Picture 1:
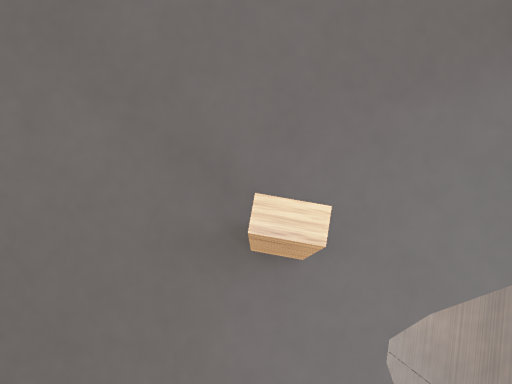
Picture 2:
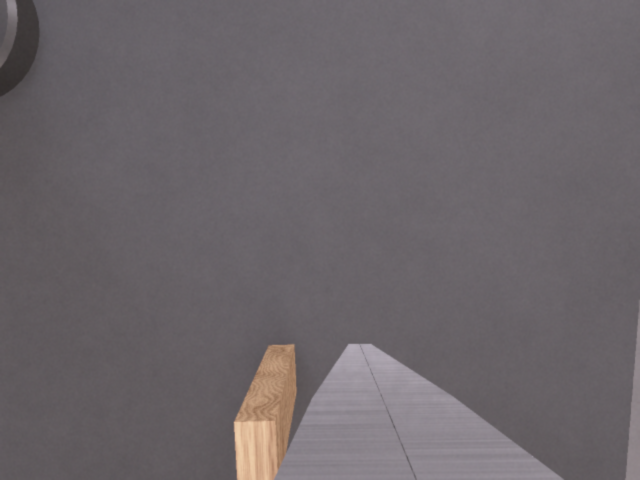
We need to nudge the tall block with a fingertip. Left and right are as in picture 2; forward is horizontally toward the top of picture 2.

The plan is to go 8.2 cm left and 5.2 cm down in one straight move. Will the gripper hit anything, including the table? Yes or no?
No
